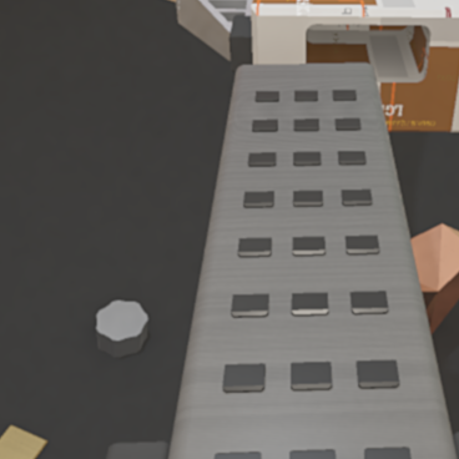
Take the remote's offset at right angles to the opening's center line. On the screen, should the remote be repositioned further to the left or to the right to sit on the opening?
It should be repositioned further to the right.

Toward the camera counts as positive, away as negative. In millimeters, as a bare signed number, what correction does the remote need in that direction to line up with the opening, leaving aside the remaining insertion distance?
-2.3

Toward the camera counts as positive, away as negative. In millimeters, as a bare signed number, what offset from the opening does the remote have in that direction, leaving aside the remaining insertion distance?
2.3
